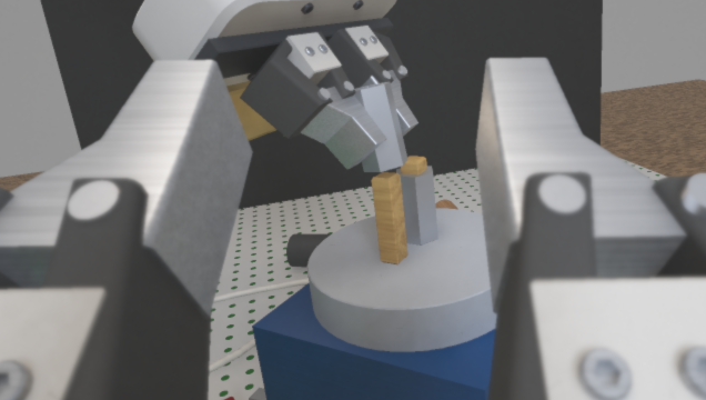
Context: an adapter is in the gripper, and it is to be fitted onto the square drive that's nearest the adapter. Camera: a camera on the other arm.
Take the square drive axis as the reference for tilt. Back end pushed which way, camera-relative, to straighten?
Toward the camera.
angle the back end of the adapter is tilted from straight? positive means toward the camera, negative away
-5°
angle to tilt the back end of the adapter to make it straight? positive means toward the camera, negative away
+5°
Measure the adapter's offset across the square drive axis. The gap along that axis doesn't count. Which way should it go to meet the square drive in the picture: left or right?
Left
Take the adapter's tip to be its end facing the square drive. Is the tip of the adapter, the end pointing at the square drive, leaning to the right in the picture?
Yes
